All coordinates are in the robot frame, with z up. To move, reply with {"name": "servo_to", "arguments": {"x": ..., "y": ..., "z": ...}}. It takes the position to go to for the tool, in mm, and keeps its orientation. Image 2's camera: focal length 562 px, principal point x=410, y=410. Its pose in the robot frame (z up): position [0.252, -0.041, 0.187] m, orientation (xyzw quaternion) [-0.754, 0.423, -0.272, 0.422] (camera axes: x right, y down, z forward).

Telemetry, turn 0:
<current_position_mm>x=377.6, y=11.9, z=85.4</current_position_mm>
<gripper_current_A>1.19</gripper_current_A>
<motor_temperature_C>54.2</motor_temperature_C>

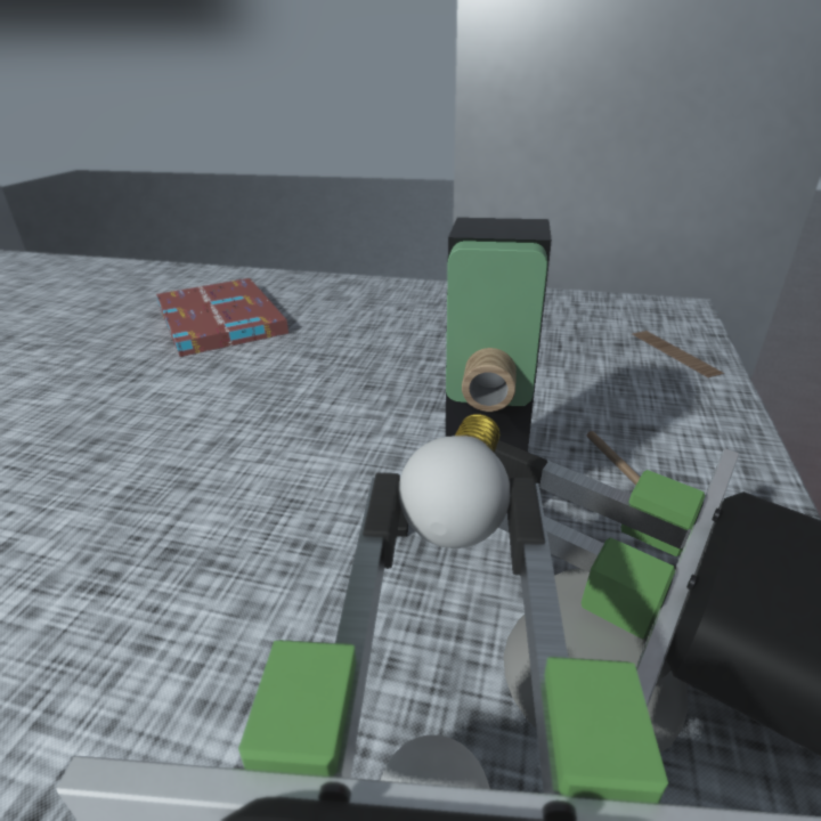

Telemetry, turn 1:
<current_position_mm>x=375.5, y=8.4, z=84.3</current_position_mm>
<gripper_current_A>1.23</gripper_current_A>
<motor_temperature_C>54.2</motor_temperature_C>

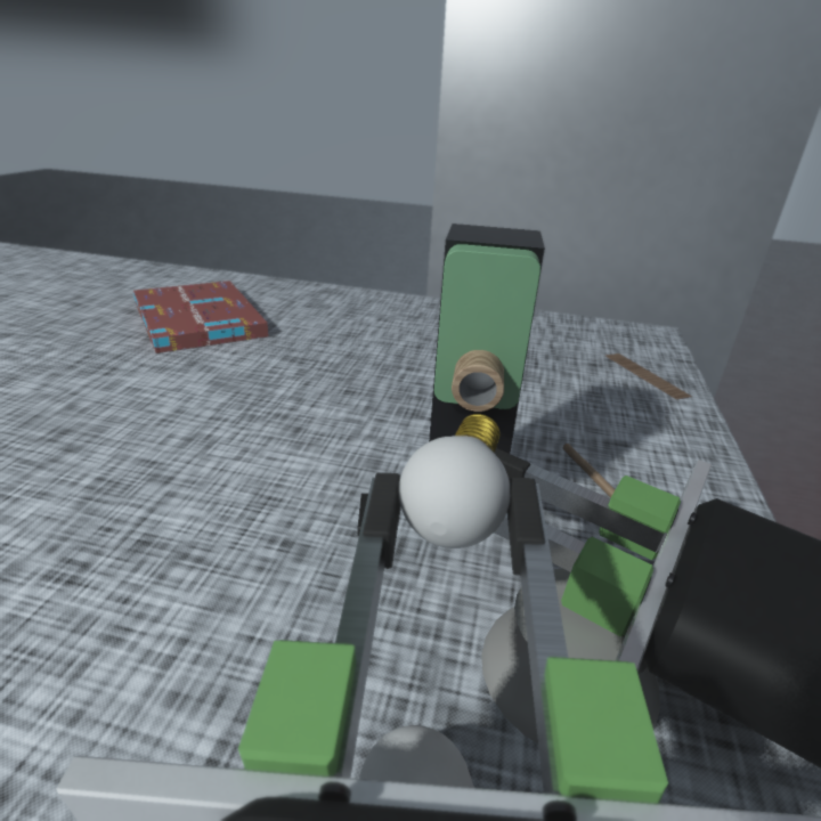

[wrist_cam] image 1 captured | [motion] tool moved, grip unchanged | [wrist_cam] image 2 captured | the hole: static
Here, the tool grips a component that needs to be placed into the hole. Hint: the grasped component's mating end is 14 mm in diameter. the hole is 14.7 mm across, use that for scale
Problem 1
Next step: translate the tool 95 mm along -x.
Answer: {"name": "servo_to", "arguments": {"x": 280.5, "y": 8.4, "z": 84.3}}
